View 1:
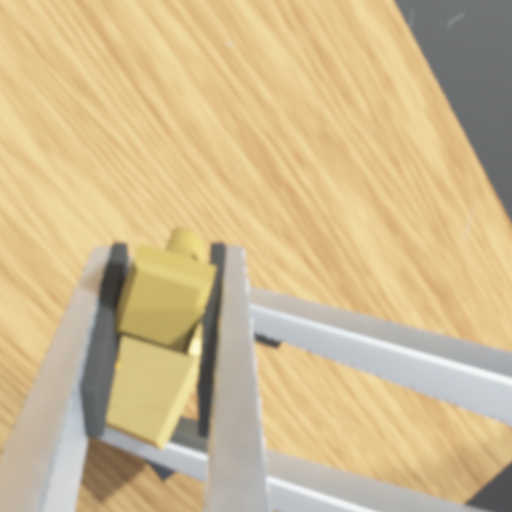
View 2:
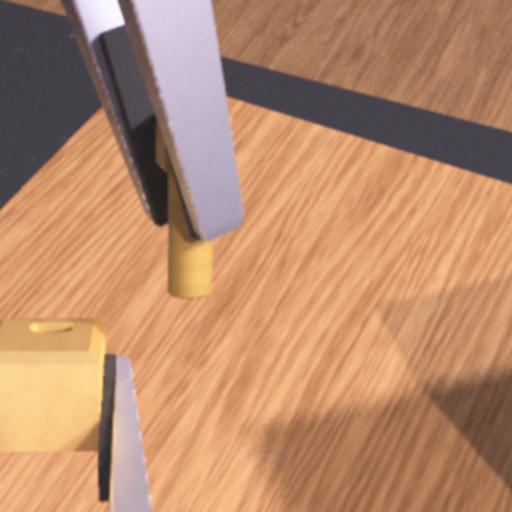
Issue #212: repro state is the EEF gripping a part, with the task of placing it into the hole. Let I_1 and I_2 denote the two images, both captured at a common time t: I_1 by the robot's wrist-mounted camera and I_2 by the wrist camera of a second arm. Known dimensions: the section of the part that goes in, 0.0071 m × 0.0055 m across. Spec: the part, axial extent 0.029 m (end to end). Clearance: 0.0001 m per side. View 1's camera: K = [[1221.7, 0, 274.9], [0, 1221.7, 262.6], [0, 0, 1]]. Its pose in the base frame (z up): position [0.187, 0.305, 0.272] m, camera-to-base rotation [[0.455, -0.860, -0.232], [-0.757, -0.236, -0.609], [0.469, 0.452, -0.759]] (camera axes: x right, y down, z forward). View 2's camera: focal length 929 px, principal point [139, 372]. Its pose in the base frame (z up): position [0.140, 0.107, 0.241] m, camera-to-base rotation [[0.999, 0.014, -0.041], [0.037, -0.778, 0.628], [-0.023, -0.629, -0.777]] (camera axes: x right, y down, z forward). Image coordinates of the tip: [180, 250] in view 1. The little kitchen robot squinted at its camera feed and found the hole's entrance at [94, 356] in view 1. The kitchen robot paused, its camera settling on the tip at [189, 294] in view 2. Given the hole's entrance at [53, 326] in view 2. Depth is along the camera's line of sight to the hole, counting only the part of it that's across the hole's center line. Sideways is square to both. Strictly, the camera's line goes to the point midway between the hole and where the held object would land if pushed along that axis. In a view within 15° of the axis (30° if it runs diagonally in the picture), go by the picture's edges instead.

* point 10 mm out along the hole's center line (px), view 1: [83, 379]
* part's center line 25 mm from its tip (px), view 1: [163, 301]
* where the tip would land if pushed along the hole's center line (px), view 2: [188, 335]

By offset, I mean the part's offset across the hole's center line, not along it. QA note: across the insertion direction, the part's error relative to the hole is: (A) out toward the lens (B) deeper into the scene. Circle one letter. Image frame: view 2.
A
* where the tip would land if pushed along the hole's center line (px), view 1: [184, 239]

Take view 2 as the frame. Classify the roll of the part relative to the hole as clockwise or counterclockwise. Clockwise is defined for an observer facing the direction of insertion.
counterclockwise
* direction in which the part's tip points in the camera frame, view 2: [0.00, 0.95, 0.32]
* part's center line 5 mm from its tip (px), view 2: [190, 263]
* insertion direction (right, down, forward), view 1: [0.01, -0.26, 0.97]

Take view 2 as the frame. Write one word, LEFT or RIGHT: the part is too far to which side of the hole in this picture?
RIGHT

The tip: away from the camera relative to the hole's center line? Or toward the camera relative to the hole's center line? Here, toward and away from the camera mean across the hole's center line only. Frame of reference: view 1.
toward

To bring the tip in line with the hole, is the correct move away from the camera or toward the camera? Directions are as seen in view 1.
away
